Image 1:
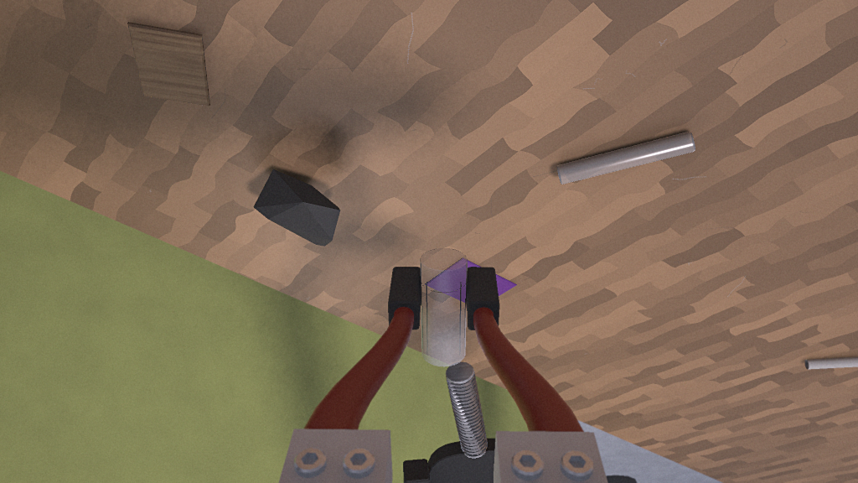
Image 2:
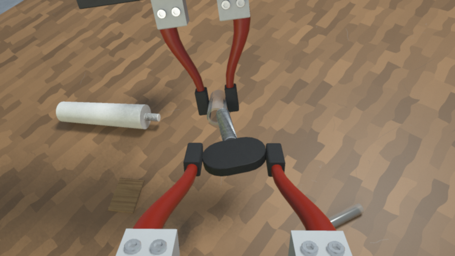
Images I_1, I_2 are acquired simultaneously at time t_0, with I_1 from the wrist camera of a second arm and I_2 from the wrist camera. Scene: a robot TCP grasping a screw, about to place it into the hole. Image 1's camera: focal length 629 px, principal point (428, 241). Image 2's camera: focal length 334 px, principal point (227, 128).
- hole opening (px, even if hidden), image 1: (443, 352)
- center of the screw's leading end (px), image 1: (459, 371)
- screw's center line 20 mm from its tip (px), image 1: (469, 422)
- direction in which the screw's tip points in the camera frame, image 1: [-0.17, -0.83, -0.53]
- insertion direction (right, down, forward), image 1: [-0.01, -0.89, -0.46]
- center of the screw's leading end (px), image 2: (222, 113)
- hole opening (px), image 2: (216, 116)
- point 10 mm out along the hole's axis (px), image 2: (215, 124)
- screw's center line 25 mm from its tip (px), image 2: (229, 137)
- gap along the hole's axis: 3.6 mm
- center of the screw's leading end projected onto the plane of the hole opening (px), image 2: (222, 110)
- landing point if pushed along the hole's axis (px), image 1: (459, 360)
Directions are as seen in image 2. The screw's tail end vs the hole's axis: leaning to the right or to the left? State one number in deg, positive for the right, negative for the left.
10
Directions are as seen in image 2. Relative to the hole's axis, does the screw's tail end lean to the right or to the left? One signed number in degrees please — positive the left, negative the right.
-10
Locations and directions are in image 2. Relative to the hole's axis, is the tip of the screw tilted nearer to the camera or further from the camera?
nearer
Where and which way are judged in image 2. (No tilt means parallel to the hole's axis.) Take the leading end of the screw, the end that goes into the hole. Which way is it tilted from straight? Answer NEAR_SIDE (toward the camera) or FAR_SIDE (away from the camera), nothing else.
NEAR_SIDE
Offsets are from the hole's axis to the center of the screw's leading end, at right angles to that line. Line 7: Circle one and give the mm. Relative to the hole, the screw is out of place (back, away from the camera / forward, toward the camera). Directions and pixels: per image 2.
Forward, toward the camera, 4.2 mm
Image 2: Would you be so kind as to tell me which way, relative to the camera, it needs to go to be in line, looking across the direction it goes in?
Away from the camera
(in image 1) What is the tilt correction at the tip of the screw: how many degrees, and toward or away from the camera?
5° away from the camera
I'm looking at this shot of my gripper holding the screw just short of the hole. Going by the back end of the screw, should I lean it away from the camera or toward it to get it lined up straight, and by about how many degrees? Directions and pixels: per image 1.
Toward the camera, 5°
